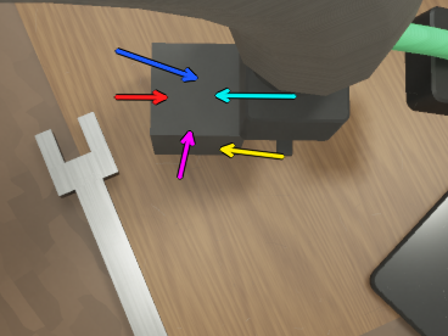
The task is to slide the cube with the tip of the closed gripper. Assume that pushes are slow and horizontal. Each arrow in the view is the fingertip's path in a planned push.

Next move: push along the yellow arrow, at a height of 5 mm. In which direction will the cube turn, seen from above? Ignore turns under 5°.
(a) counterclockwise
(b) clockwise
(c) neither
b
